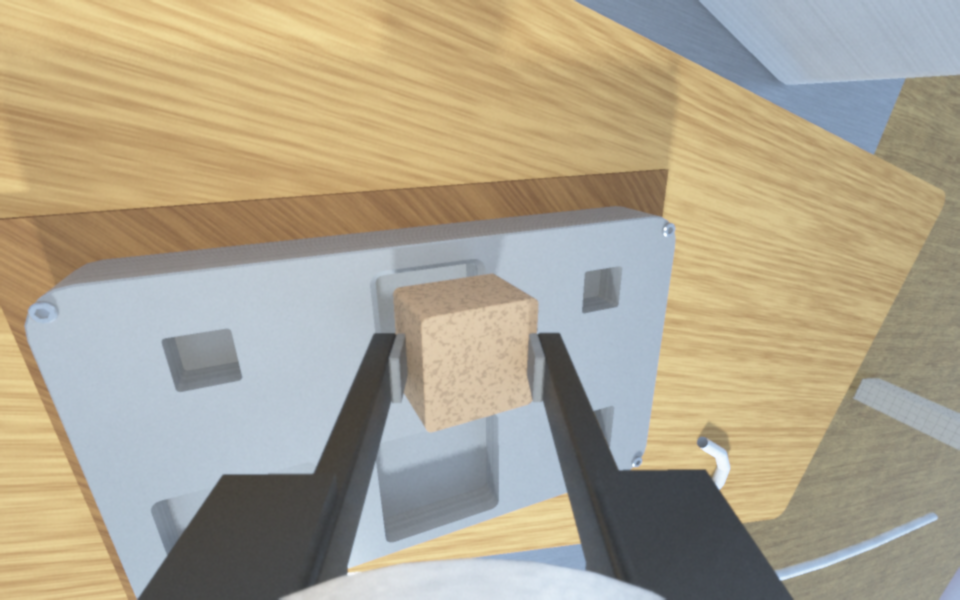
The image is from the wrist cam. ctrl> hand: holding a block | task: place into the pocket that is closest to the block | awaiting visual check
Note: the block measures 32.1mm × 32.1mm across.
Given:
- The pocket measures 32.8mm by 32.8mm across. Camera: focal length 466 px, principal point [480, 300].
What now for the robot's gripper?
Swing the block's back end 4° left, pivoting on its leading end. Shift the block 1.3 mm left and 1.0 mm down in the image. Then slide it straight in.
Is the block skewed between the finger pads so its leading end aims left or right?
left
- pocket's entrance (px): [432, 319]
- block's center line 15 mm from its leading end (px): [469, 352]
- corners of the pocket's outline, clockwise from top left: [376, 278], [479, 264], [481, 355], [386, 375]
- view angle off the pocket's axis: 28°
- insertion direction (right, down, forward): [-0.38, -0.34, 0.86]
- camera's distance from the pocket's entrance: 15.0 cm
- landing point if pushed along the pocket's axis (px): [436, 316]
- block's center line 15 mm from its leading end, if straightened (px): [466, 352]
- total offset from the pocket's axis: 1.7 mm
